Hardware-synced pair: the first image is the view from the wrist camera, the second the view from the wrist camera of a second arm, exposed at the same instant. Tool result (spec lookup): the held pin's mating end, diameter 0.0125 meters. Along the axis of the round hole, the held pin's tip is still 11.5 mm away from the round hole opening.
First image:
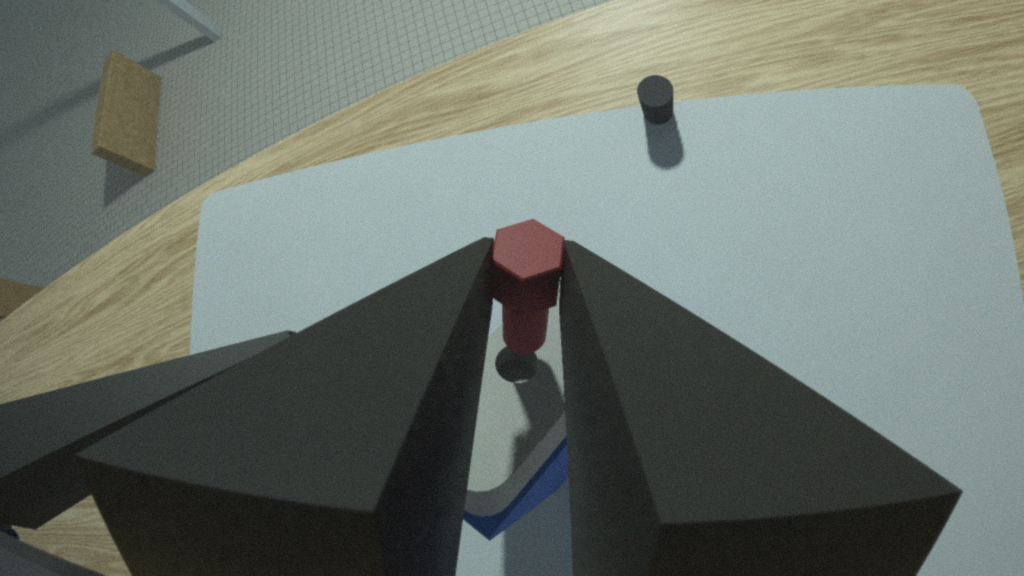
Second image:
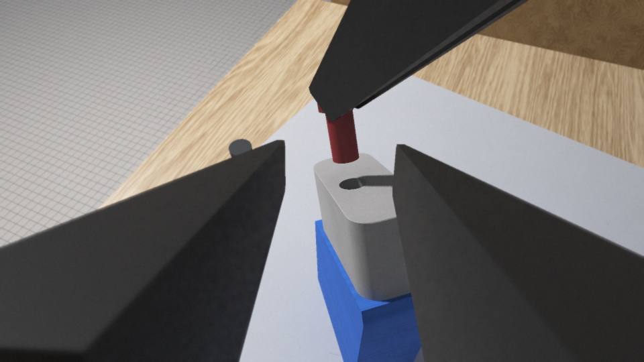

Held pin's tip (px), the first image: [524, 334]
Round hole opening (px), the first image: [516, 363]
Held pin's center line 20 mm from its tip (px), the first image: [526, 296]
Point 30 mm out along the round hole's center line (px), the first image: [518, 311]
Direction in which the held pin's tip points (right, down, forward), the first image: [0.00, 0.56, 0.83]
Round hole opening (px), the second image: [352, 183]
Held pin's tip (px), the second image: [345, 158]
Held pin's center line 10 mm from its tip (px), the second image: [342, 138]
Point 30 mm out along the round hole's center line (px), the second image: [344, 122]
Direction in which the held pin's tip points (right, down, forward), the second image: [0.16, 0.91, 0.38]
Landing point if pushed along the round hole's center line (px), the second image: [348, 180]
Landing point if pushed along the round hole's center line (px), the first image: [523, 352]
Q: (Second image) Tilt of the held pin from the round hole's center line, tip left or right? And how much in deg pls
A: 1° right
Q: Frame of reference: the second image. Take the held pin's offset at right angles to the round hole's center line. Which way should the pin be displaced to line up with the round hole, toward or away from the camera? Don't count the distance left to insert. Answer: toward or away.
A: toward
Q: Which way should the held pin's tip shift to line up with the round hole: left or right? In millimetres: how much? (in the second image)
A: 2 mm right
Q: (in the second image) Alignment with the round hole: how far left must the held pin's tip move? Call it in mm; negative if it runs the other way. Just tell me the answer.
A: -2
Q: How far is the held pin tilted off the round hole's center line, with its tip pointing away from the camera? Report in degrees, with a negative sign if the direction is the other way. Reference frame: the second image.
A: 0
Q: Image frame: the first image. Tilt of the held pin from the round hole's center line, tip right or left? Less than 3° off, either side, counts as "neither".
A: neither
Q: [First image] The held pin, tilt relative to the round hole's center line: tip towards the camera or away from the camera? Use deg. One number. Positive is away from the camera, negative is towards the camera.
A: -1
